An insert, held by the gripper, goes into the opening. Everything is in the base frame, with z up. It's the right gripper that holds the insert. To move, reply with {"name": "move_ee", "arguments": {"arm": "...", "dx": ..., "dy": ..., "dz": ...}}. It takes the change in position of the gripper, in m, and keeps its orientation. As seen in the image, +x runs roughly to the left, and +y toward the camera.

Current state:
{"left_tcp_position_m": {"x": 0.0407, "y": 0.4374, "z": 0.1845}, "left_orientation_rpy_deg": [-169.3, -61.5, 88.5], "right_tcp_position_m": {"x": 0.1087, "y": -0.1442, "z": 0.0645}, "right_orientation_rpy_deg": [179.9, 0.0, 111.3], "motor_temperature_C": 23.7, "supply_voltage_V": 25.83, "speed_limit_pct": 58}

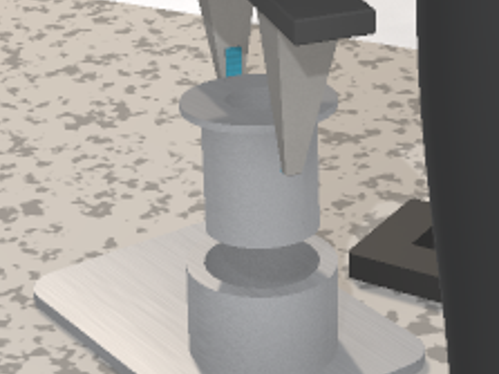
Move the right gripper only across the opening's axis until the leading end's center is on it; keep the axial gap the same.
{"name": "move_ee", "arguments": {"arm": "right", "dx": 0.0005, "dy": -0.0054, "dz": 0.0000}}
